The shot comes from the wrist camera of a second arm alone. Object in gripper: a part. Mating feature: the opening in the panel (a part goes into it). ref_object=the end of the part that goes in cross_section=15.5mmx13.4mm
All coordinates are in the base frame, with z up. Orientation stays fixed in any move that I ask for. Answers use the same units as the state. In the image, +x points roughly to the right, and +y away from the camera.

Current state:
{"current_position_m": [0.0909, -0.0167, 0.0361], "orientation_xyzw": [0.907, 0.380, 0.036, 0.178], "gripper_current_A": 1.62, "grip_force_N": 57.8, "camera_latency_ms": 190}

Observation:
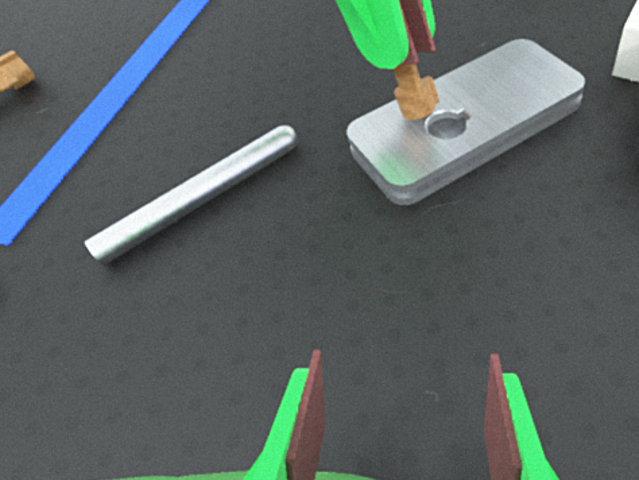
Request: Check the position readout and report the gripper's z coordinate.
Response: 0.0361
